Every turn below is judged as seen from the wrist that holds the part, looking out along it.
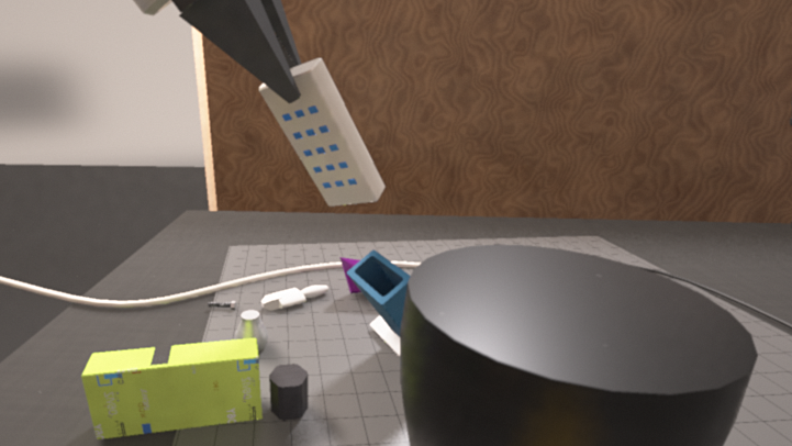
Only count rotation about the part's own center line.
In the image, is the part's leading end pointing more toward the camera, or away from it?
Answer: away
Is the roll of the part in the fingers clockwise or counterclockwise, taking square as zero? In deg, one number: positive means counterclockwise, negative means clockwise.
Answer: -24
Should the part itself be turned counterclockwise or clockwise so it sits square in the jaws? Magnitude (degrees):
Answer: counterclockwise, 24 deg
